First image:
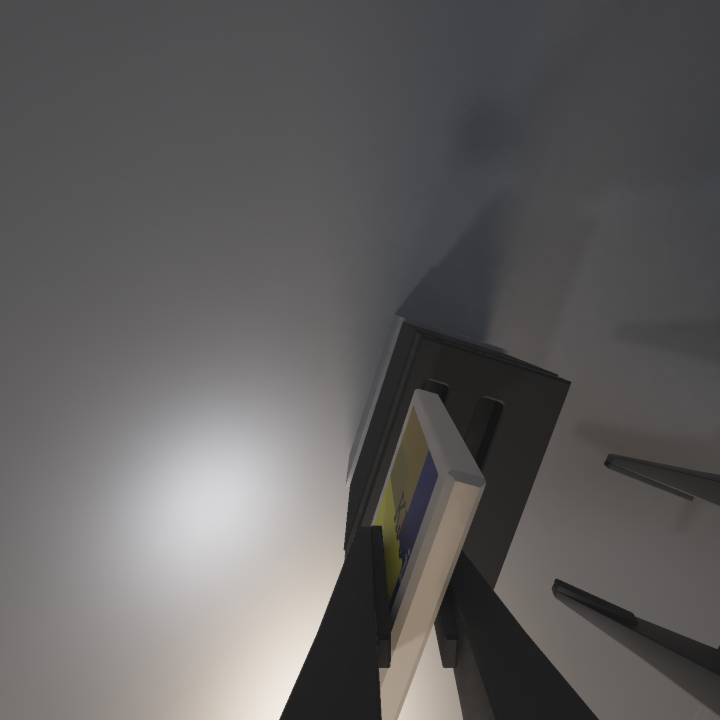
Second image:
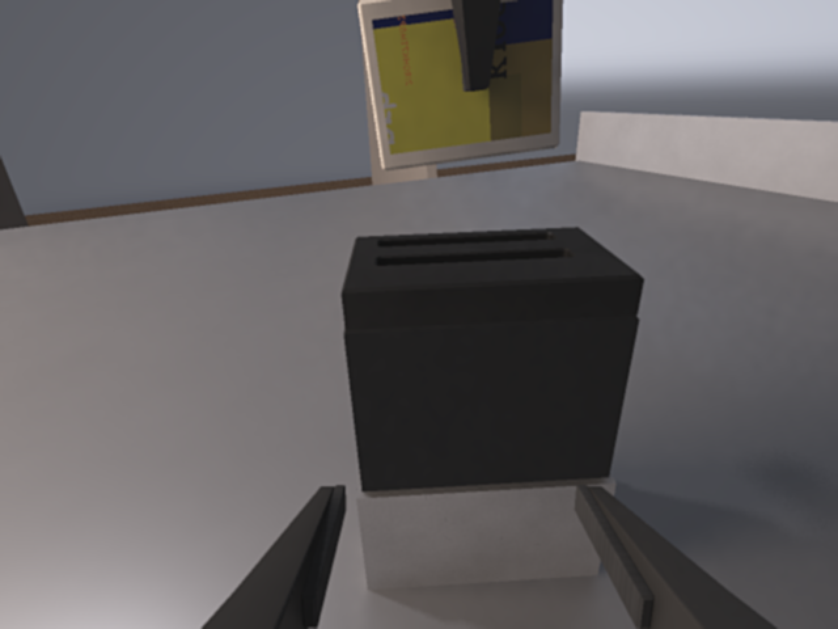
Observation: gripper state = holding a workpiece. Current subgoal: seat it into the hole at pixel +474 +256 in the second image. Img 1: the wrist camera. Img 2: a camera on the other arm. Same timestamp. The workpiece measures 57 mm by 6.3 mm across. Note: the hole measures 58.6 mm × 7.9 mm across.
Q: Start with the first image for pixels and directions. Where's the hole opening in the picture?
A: (462, 487)
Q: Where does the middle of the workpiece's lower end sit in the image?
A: (393, 491)
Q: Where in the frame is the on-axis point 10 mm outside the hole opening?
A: (469, 501)
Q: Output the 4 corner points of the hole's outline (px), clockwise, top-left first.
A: (481, 396), (505, 403), (444, 574), (421, 567)
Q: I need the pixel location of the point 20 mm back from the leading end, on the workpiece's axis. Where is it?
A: (400, 537)
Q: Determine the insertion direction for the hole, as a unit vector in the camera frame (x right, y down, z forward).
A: [0.02, -0.12, 0.99]
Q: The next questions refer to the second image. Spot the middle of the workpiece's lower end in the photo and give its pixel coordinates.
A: (470, 158)
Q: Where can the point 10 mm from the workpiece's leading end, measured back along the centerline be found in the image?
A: (468, 125)
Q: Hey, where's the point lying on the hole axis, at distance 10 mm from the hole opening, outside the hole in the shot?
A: (475, 223)
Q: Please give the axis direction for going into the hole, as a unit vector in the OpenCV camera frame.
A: [0.03, 0.90, 0.44]
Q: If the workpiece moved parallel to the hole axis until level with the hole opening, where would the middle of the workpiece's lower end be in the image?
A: (469, 233)
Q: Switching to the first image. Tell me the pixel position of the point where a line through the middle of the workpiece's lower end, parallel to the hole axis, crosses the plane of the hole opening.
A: (389, 459)
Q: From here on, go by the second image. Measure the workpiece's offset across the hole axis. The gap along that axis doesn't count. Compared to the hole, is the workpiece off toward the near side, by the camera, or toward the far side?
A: Toward the far side, 24.6 mm.
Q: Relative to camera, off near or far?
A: Far
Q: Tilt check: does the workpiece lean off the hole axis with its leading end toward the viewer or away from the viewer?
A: Away
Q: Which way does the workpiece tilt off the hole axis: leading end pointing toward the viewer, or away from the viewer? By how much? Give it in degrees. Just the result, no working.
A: Away, 3°
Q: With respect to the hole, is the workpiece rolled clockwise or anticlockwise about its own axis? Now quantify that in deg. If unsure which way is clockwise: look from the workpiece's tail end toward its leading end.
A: Anticlockwise, 1°
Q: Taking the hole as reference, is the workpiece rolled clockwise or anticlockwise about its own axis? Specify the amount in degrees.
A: Anticlockwise, 1°
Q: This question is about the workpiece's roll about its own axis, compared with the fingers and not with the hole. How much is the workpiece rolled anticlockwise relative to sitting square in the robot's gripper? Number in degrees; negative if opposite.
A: -16
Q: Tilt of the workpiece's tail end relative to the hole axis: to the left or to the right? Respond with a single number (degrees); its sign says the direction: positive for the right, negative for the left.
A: -4
